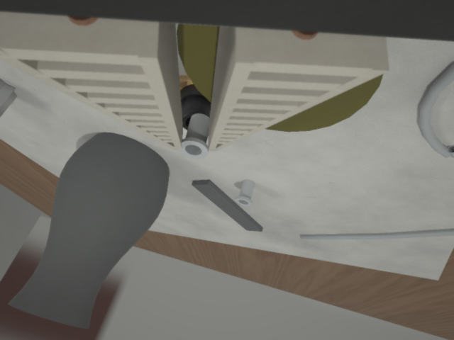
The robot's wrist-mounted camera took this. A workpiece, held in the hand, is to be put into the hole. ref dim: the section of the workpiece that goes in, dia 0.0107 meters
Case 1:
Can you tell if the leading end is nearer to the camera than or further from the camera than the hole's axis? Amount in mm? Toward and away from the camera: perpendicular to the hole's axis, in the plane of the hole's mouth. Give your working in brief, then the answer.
Leading end at x=200, y=120, hole at x=195, y=123
Gap along the axis ≈ 8.4 mm
Pushed straight in, it lands at x=201, y=108
Its miss has a component of 14.4 px nearer to the camera
Scale that way ≈ 1.25 px/mm
Offset = 14.4 / 1.25 = 11.5 mm
So: 11.5 mm nearer
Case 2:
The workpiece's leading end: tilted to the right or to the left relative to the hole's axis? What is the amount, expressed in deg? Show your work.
Leading end at x=200, y=120
10 mm back along its center line: x=197, y=135
If it were straight, that would be at x=200, y=135
The difference has a component of 3.7 px to the left
At about 2.0 px/mm, that's 3.7 / 2.0 = 1.8 mm
Its back end leans asin(1.8 / 10) = 10° that way, so its leading end points to the right
So: 10° right
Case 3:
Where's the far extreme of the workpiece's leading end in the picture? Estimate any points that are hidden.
x=200, y=127
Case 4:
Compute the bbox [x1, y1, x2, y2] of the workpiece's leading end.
[190, 113, 211, 127]
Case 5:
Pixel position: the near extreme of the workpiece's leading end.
x=201, y=113
